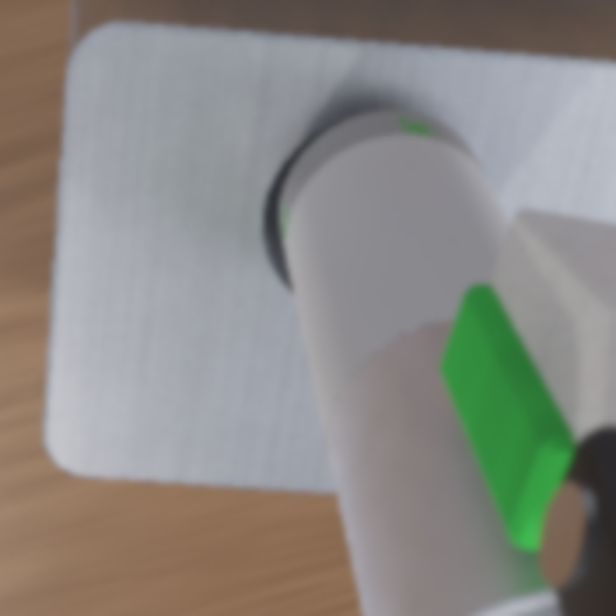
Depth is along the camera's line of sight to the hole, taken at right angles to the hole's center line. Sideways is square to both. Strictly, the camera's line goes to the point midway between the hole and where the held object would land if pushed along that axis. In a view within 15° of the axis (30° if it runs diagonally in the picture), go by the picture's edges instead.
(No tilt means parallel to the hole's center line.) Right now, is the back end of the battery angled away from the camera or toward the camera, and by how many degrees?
Away from the camera, 3 degrees

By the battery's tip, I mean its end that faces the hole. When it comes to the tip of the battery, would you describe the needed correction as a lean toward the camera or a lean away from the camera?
Away

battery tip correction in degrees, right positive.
-2

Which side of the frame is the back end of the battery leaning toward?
Left

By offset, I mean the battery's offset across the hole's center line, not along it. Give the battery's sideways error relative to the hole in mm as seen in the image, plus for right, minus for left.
+1.5 mm

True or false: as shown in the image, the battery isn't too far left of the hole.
True

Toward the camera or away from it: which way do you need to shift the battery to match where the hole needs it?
Away
